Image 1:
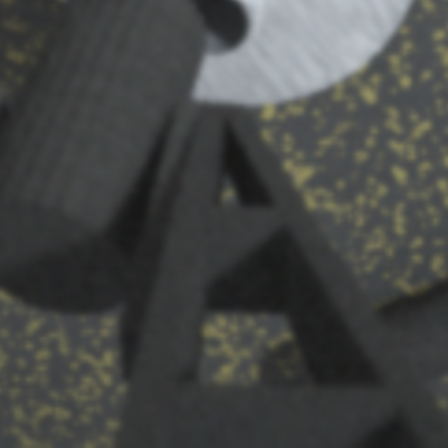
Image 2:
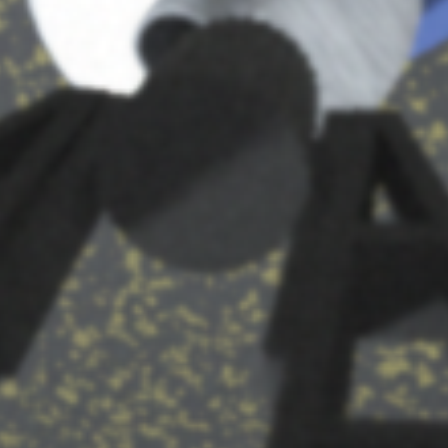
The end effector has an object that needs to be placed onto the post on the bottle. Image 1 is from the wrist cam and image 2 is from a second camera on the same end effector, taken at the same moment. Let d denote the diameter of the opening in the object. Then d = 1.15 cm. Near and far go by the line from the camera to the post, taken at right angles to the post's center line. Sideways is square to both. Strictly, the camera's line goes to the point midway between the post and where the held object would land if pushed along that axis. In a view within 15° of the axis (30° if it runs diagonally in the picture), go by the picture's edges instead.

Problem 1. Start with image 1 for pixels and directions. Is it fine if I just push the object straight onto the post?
Not yet. Tilt the object's back end 13.4° nearer to the camera, pivoting on its leading end. Move the object 7.5 mm to the right. Then push it straight on.
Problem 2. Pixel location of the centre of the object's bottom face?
[134, 27]
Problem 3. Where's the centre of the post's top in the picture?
[211, 22]
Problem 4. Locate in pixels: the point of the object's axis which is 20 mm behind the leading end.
[81, 163]
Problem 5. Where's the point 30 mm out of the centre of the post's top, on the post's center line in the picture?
[171, 179]
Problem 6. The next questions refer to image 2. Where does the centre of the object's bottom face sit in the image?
[239, 93]
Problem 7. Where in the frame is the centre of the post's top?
[176, 50]
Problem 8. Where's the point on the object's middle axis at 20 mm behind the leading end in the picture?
[217, 139]
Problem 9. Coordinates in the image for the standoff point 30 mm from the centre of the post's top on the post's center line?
[95, 184]
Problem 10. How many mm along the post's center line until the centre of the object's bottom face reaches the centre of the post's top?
5.6 mm
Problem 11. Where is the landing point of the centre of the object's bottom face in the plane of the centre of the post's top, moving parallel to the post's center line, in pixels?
[248, 71]
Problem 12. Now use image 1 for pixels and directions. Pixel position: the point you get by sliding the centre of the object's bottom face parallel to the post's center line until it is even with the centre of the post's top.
[143, 4]
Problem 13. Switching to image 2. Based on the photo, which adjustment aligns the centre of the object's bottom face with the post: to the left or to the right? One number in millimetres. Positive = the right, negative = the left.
-7.3
